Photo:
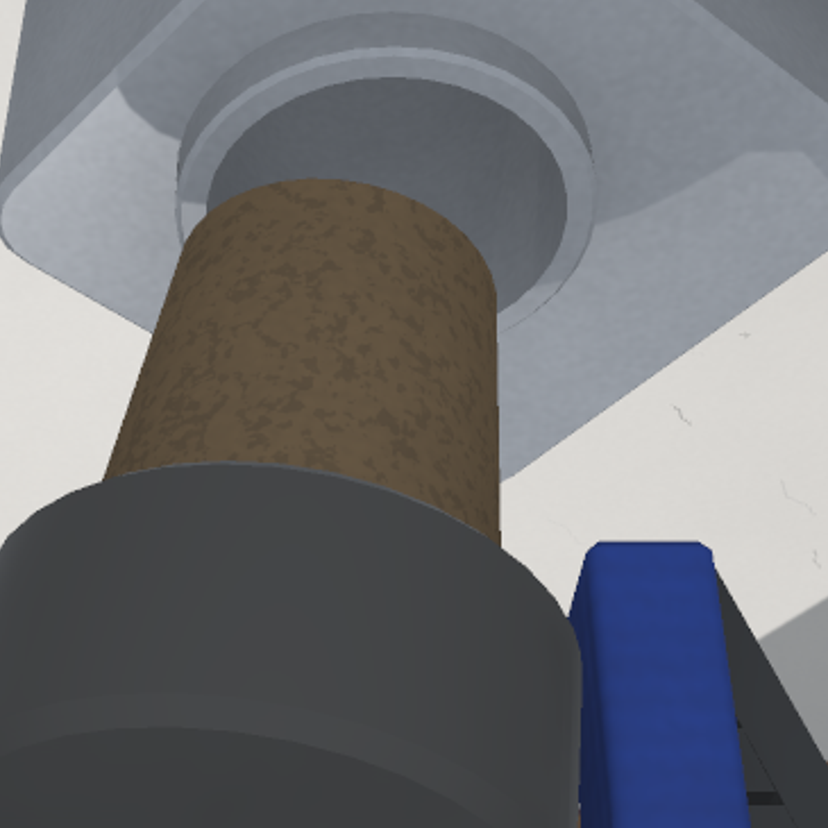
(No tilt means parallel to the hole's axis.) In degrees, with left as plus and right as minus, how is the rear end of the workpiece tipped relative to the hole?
+7.9°
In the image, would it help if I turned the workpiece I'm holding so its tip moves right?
No
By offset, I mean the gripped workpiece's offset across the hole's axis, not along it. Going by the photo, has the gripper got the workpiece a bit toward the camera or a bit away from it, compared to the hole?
A bit toward the camera, 0.8 mm.
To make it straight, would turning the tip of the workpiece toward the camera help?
No
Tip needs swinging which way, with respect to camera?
Away from the camera.
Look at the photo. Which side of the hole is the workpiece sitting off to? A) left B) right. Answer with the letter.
A
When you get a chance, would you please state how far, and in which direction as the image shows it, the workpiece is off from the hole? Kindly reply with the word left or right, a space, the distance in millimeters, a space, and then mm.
left 3.3 mm
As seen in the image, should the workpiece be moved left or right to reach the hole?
Right
